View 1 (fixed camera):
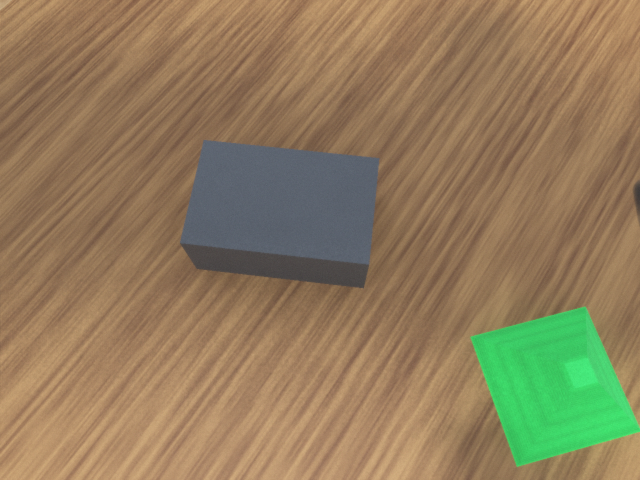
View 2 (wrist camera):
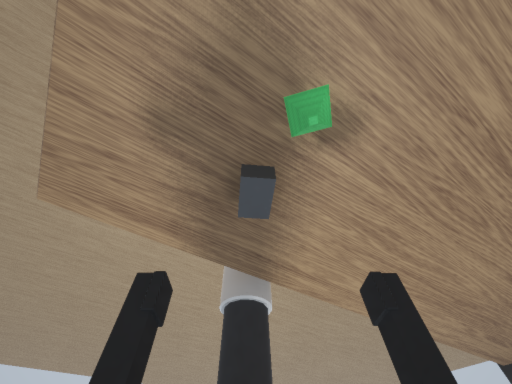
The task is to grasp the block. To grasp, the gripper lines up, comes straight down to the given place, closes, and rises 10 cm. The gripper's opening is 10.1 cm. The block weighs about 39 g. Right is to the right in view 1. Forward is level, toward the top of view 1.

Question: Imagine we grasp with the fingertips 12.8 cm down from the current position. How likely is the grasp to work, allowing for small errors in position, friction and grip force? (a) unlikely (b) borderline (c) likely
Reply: a

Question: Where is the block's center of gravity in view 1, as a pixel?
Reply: (285, 215)
